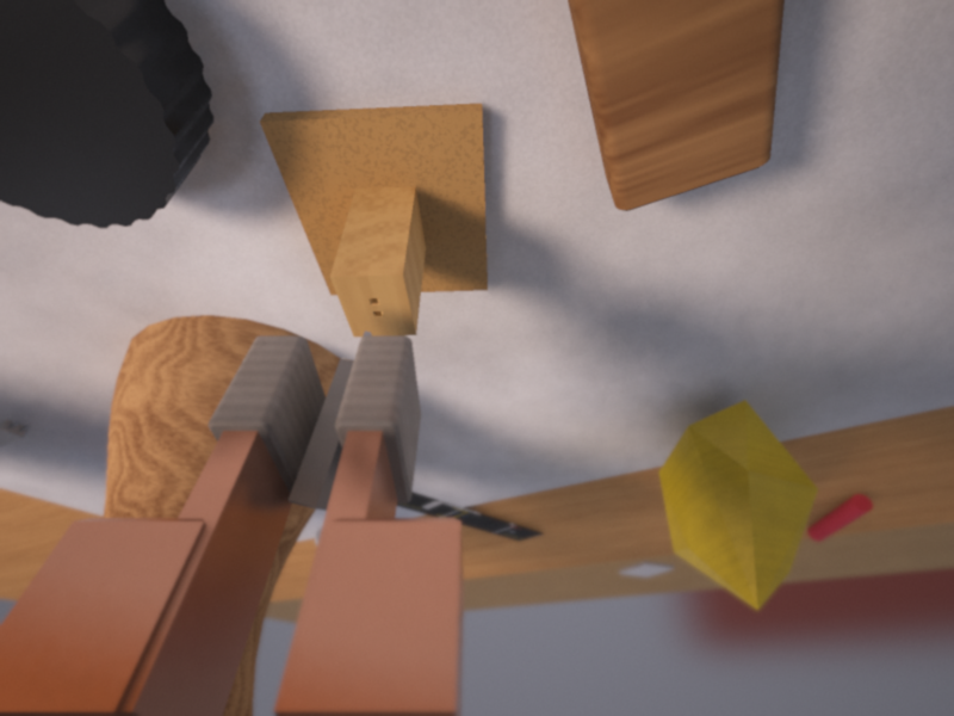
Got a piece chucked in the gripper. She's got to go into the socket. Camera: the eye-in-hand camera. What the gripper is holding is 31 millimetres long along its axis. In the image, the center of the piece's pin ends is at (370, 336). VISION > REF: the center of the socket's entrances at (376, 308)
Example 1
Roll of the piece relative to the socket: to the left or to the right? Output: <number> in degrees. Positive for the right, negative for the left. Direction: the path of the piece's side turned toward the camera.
2
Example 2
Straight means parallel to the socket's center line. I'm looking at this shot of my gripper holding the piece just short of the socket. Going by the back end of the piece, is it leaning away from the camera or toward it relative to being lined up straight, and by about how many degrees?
Away from the camera, 19°
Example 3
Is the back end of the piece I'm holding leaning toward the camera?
No.
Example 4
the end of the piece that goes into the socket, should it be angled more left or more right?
left
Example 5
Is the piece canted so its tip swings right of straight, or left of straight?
Right
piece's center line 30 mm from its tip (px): (312, 503)
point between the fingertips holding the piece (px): (345, 379)
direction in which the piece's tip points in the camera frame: [0.23, -0.91, 0.35]
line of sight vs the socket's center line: 47°
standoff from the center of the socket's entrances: 7.4 mm
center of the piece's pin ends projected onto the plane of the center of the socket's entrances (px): (376, 307)
